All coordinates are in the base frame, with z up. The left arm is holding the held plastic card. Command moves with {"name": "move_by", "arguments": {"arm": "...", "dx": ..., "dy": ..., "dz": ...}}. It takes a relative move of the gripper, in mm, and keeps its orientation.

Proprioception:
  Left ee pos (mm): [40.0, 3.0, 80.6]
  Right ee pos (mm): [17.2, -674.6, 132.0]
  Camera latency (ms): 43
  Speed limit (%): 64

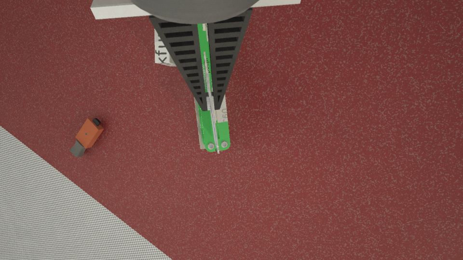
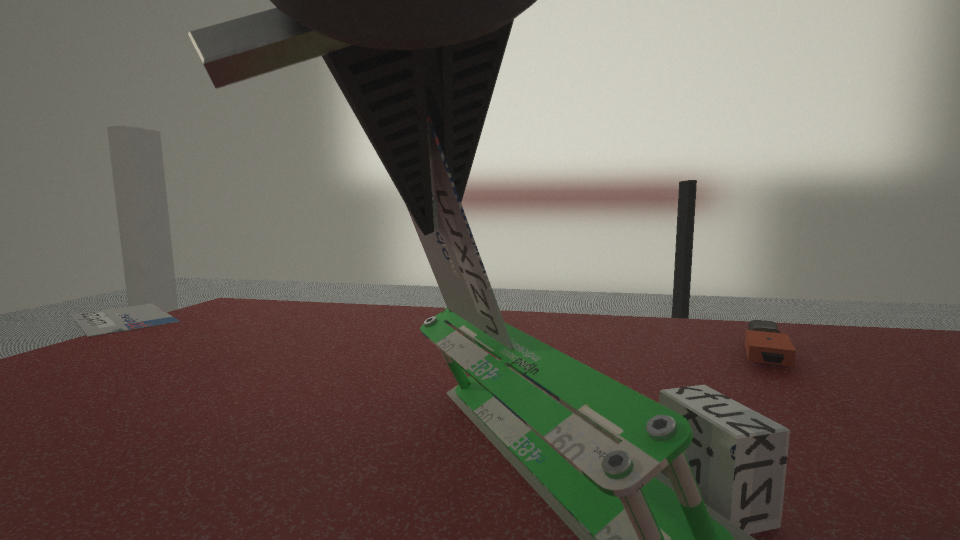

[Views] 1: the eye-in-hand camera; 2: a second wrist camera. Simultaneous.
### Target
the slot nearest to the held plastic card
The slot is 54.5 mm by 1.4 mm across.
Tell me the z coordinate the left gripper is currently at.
80.6 mm
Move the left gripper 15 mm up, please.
{"name": "move_by", "arguments": {"arm": "left", "dx": 0.0, "dy": 0.0, "dz": 15.0}}
